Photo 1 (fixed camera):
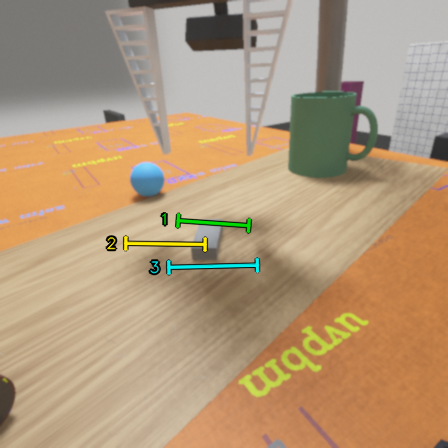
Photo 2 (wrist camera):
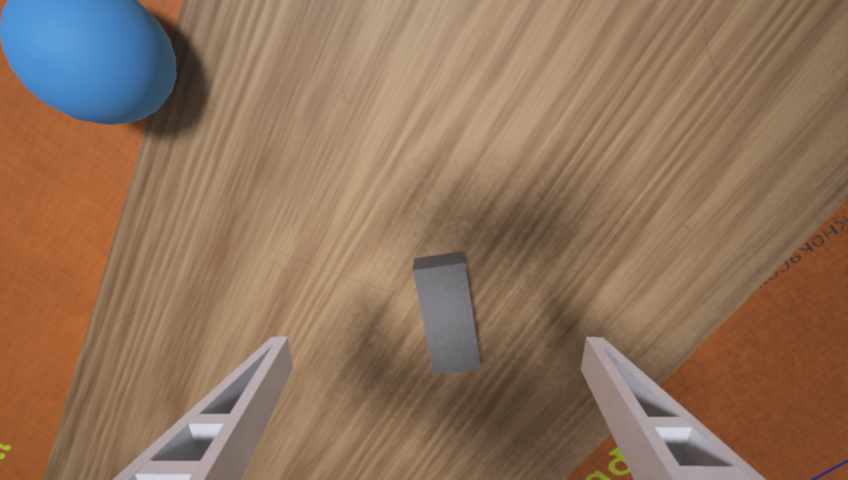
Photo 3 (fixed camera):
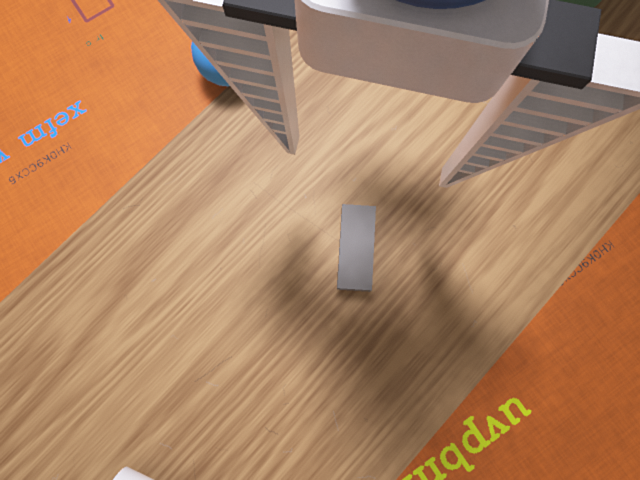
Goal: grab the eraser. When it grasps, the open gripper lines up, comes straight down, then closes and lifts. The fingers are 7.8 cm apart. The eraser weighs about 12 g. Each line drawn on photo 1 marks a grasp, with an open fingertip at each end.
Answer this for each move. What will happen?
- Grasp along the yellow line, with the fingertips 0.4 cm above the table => A finger hits the eraser on the way in.
